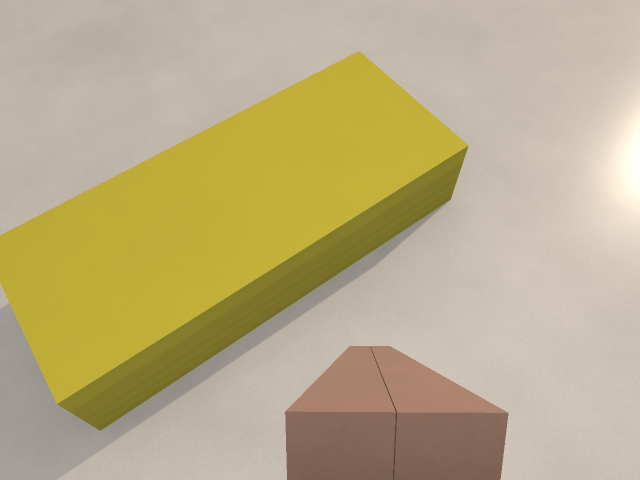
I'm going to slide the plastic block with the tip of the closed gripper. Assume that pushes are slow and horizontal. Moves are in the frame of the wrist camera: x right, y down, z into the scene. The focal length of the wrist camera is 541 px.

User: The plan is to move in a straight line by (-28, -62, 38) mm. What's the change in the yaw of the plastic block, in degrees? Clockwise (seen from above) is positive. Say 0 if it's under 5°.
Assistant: -32

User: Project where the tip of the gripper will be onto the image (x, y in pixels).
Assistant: (270, 146)

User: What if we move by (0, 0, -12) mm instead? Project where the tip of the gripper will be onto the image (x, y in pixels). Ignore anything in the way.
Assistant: (373, 384)

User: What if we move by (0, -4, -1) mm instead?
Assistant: (369, 358)

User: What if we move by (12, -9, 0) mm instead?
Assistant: (415, 332)

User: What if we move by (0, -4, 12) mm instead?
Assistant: (364, 346)

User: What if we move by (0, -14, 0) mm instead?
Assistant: (368, 316)

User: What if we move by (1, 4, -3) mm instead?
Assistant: (374, 390)
